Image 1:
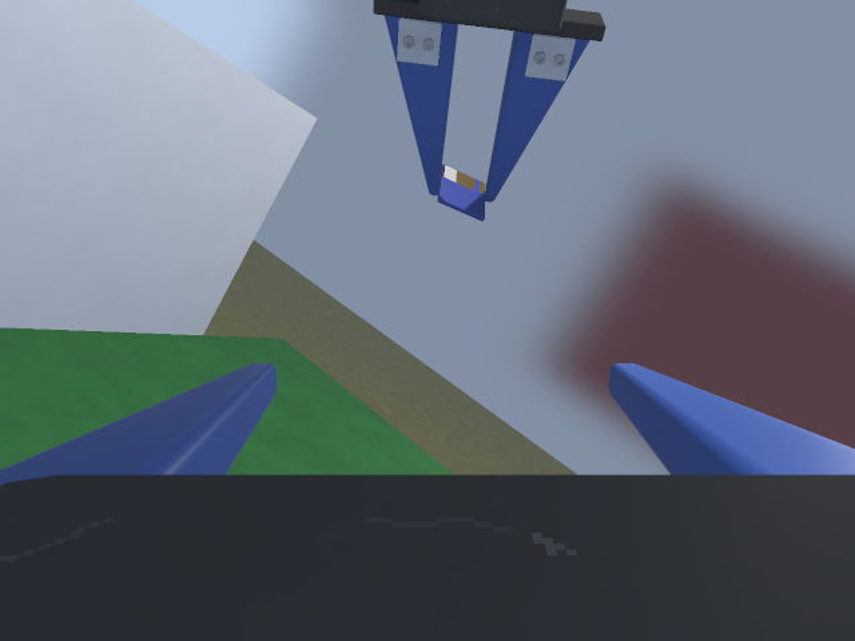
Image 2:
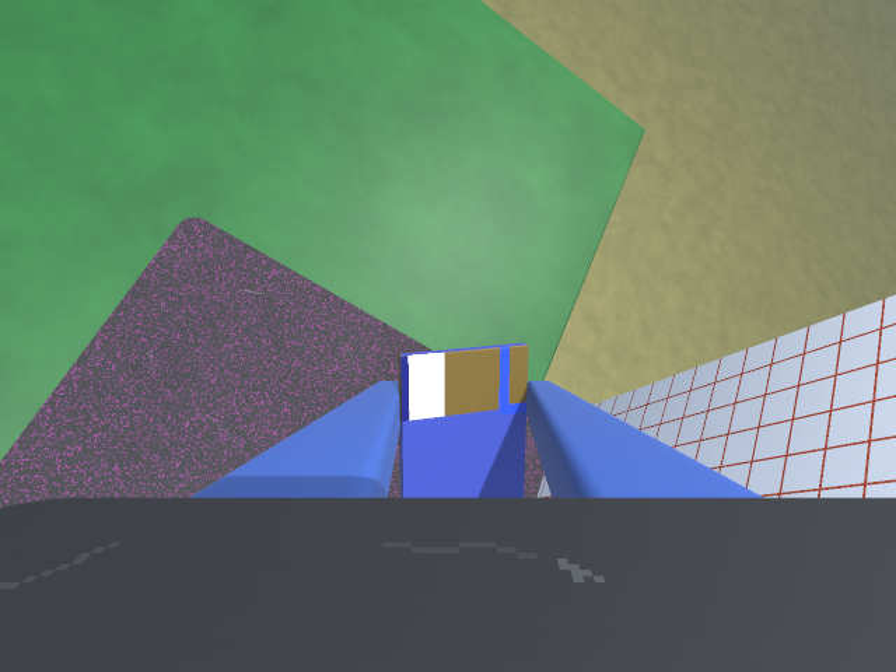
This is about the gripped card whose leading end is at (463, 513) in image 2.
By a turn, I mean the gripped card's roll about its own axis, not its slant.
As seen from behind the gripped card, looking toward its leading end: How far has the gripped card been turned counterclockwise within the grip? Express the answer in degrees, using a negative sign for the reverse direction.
19

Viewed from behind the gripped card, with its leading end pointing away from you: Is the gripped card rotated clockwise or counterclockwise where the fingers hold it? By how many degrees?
counterclockwise, 19°

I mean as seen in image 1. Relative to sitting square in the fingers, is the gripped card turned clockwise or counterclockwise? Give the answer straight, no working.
clockwise

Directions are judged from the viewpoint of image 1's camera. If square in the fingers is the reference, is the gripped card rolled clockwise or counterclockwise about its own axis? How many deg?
clockwise, 19°

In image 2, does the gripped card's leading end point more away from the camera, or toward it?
away
